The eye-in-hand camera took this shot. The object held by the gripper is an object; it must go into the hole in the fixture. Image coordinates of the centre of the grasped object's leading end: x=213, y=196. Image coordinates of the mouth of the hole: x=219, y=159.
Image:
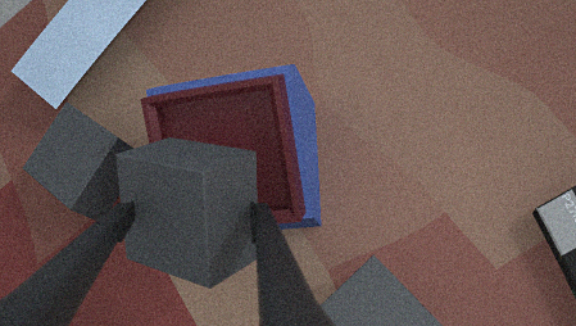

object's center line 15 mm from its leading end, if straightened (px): x=194, y=213
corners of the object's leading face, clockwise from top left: x=170, y=137, x=256, y=151, x=258, y=258, x=176, y=234
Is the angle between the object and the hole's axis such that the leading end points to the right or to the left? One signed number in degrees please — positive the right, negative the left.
21.0
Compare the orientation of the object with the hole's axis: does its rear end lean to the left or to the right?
left
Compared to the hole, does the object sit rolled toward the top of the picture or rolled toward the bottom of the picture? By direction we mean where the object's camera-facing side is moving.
down
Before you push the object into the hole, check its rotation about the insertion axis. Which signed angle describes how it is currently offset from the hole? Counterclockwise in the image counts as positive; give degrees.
-10.0°
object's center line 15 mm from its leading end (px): x=176, y=212
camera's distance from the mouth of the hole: 16.6 cm
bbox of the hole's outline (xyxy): [153, 90, 287, 221]
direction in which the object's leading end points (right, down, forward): [0.59, -0.26, 0.77]
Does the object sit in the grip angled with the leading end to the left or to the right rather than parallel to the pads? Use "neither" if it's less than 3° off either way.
right
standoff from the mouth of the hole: 9.6 mm
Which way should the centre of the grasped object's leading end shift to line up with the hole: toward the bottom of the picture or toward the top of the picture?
up
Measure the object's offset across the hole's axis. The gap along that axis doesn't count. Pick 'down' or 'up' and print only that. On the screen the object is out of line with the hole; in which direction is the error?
down
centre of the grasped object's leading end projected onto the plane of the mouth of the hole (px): x=223, y=186
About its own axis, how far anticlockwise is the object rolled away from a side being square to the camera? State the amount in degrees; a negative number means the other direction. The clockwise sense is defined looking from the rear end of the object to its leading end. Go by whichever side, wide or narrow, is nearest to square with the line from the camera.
-28.8
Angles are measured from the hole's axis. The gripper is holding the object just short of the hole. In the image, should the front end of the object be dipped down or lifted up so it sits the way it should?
down
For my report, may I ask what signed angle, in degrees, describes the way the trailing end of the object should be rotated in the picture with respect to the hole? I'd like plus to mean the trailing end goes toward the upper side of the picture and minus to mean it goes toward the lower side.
+2.8°
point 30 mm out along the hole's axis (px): x=181, y=187
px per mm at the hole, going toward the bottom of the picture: 3.4
